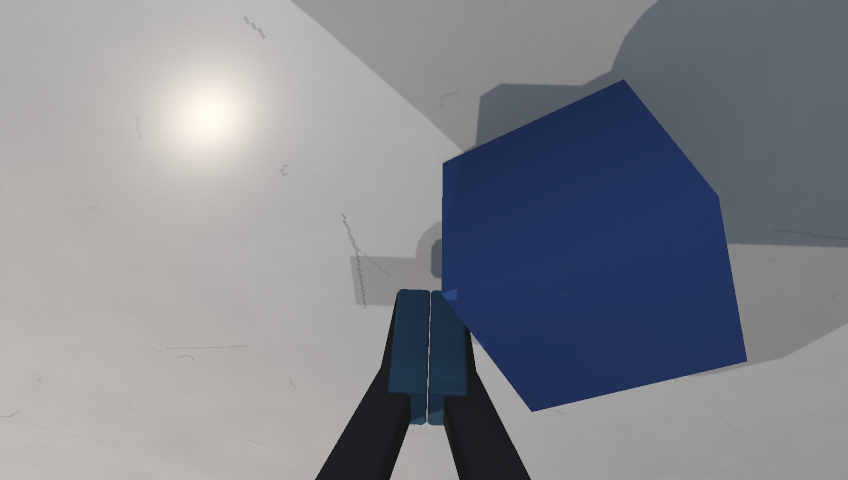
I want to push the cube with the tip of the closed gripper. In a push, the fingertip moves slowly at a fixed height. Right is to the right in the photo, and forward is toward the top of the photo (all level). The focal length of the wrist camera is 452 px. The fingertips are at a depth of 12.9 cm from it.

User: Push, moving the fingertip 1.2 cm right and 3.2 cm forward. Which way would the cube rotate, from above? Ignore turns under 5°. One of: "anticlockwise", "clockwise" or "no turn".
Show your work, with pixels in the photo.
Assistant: The push goes from (430, 307) to (482, 218).
In the photo, it goes mostly up.
The center of mass is at (576, 250). Projected to the push's height, it's at (568, 227).
The push's line passes left of the center of mass.
Pushing up, left of the center of mass, turns it clockwise.
Answer: clockwise

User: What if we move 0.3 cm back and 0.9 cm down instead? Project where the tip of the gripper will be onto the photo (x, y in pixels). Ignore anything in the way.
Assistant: (430, 292)

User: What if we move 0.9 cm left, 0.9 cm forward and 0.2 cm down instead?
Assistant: (399, 279)
